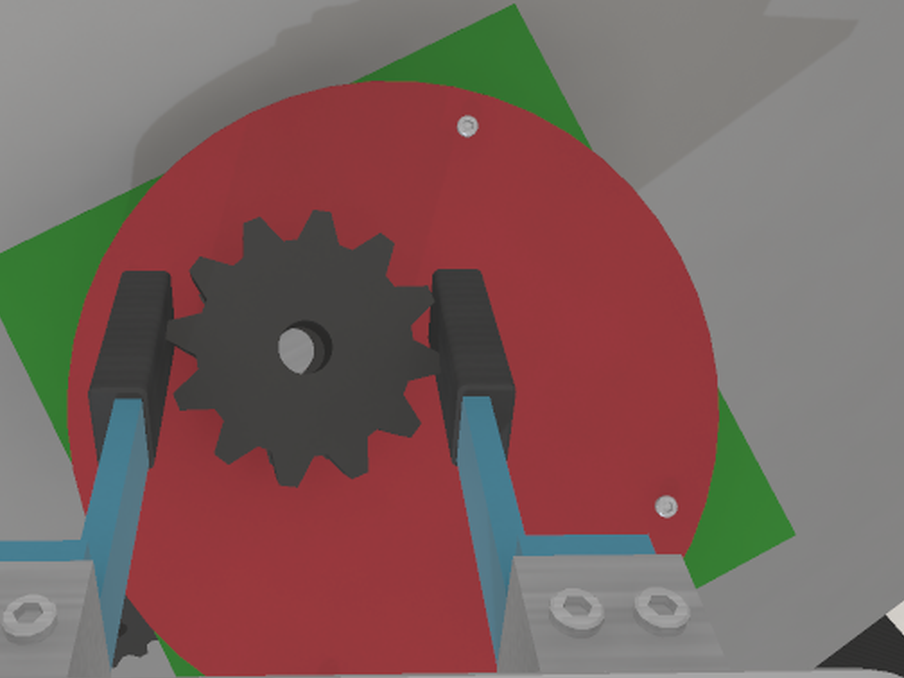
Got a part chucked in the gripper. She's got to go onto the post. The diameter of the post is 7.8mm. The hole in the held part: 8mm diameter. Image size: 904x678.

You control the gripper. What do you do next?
Swing the part's back end 2° to the left, pivoting on its leading end. Move the part 1.2 mm to the left and 0.8 mm toward the top of the picture. Then push it straight on.
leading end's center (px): [299, 351]
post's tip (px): [291, 350]
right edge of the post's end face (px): [314, 350]
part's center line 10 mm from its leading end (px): [303, 348]
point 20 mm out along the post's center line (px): [293, 343]
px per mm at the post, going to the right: 5.8

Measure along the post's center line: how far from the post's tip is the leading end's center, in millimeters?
Unclear when looking along the axis: about 0 to 17 mm. A side view would help.
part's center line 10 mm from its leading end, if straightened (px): [301, 348]
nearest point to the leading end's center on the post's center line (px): [292, 347]
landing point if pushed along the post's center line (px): [298, 355]
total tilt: 2°
